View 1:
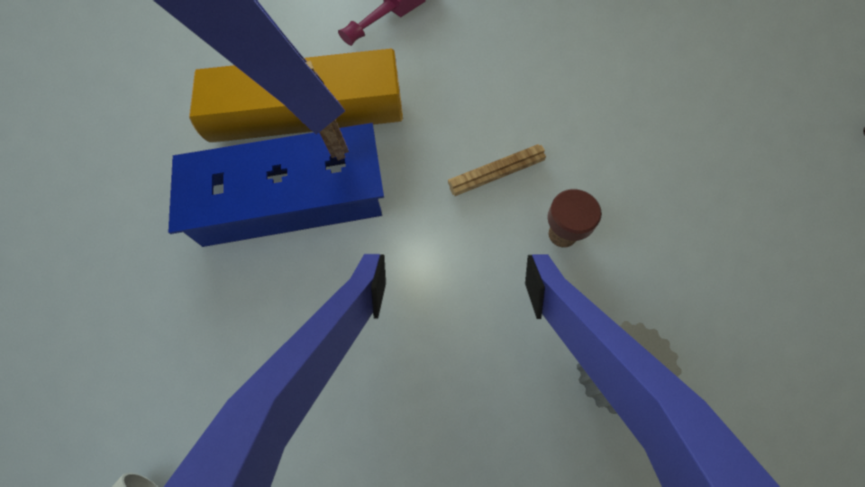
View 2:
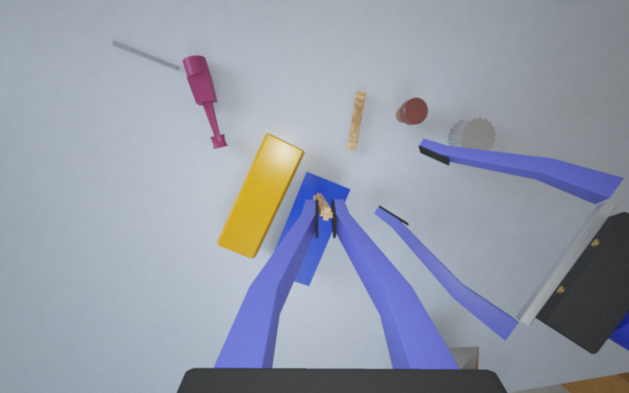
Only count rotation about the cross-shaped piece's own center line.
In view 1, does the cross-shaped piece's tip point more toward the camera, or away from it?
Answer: away
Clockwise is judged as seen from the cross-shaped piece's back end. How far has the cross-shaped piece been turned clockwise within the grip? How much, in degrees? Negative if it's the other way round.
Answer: 12
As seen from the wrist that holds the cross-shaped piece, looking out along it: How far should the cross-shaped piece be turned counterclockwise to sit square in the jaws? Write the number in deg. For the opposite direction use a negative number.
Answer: 12
